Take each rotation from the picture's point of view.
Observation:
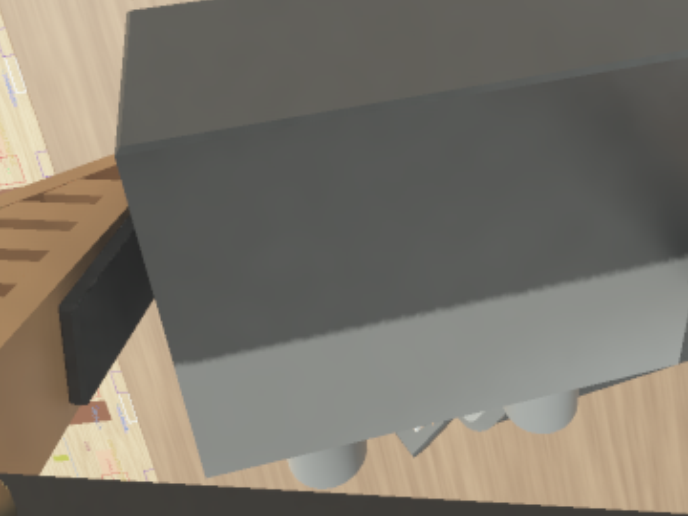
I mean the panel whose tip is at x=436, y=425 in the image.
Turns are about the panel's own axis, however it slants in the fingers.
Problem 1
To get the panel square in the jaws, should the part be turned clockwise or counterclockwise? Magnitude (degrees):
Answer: Clockwise, 18 deg
